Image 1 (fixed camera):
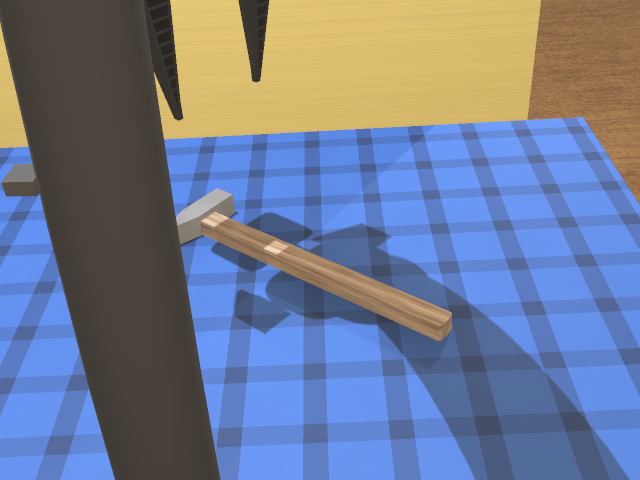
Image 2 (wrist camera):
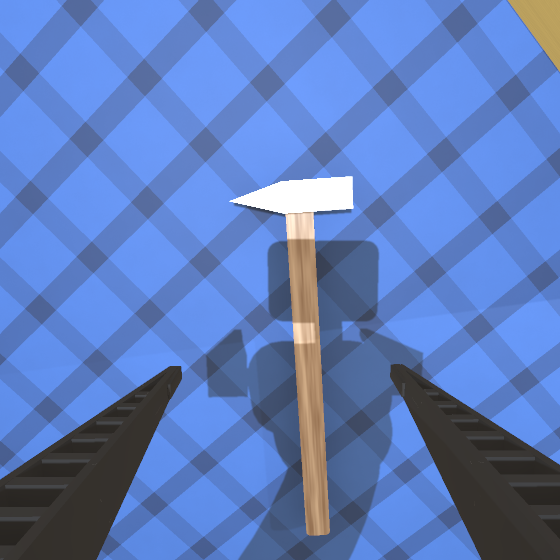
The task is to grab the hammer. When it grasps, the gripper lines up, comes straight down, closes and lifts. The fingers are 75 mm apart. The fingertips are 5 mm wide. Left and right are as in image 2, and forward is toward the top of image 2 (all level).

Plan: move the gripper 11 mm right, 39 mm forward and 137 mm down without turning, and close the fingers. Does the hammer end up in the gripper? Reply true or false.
true

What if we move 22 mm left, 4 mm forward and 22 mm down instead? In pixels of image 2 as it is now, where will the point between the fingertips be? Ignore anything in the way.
(232, 340)

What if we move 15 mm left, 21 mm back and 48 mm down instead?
(255, 369)

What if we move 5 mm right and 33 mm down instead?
(296, 340)

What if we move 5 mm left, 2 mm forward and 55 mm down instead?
(274, 321)
